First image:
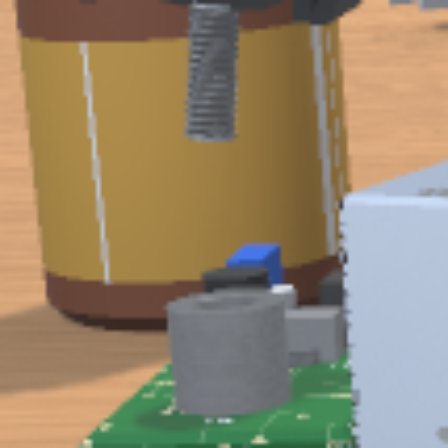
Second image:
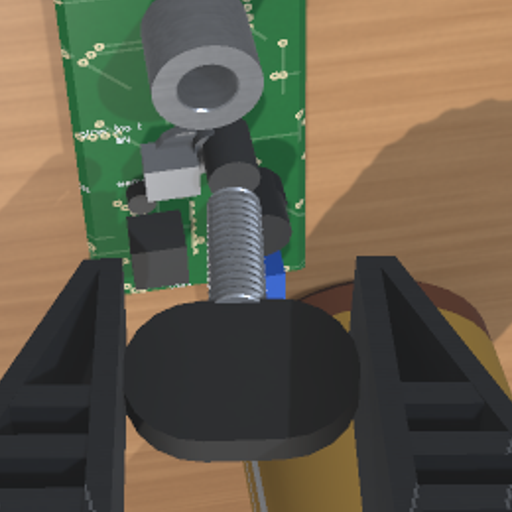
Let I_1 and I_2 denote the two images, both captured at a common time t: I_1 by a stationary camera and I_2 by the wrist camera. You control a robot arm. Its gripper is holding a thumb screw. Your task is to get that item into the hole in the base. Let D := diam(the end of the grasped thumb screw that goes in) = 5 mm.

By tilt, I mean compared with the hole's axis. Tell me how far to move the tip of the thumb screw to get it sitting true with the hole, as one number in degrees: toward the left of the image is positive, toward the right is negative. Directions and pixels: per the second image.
7°
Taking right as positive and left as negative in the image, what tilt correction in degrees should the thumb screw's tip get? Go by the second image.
-7°
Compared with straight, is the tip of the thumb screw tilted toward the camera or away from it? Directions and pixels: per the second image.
The tip is tilted 2° away from the camera.
